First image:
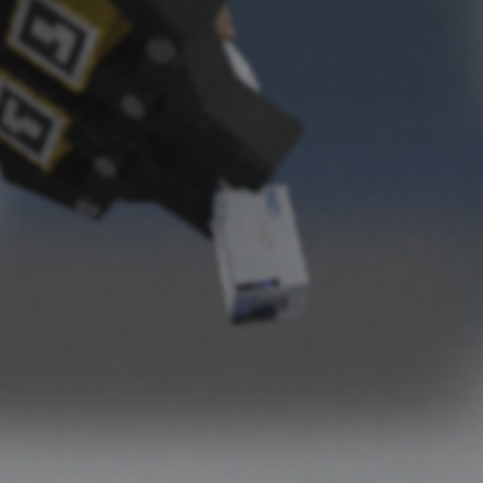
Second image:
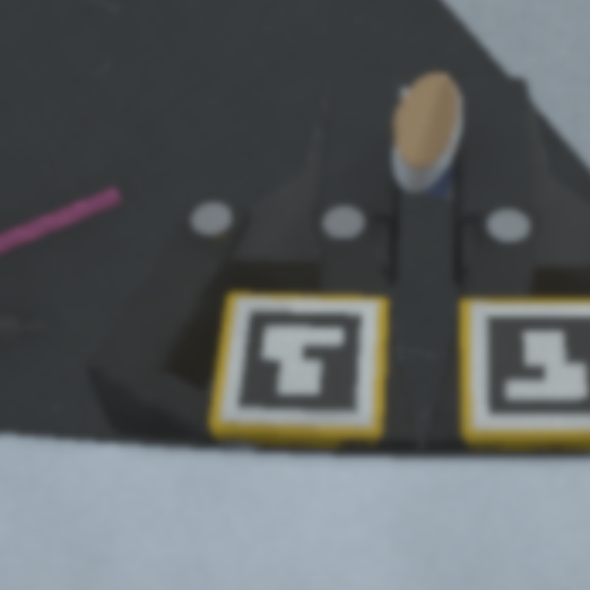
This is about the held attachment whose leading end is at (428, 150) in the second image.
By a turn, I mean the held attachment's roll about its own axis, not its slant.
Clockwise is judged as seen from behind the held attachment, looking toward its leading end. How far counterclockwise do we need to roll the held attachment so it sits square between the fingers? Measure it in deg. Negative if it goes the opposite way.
17
